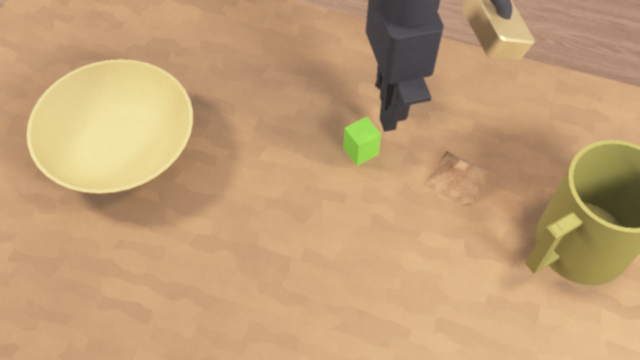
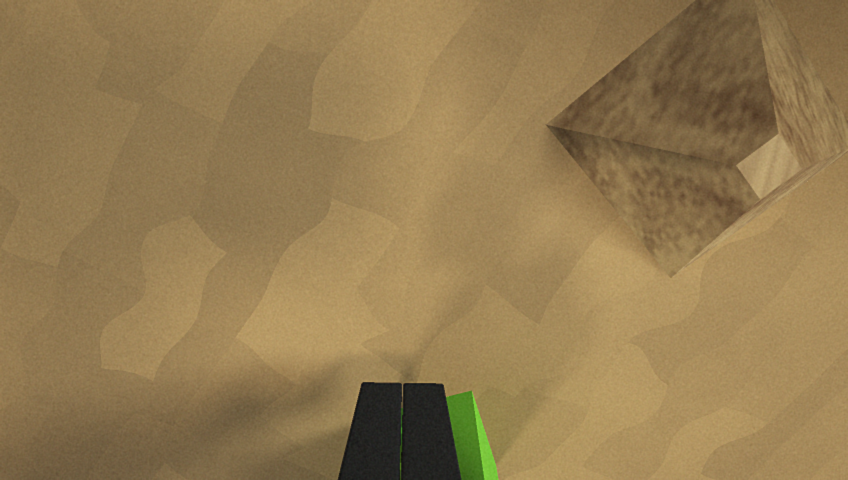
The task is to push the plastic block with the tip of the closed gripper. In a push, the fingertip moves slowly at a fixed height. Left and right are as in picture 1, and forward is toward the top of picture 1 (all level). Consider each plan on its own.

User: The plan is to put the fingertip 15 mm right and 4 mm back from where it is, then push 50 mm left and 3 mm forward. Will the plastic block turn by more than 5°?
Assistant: Yes

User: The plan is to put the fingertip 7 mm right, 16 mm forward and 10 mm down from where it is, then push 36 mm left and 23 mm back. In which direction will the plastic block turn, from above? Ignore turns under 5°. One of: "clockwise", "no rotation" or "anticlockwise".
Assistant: anticlockwise

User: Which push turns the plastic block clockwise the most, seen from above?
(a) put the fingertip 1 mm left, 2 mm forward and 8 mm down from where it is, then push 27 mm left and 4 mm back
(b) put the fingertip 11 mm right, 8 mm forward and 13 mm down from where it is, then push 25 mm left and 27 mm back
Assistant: (b)

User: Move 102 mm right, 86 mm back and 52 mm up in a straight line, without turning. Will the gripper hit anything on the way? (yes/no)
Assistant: no

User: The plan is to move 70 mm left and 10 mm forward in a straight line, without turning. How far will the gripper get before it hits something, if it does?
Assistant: About 12 mm
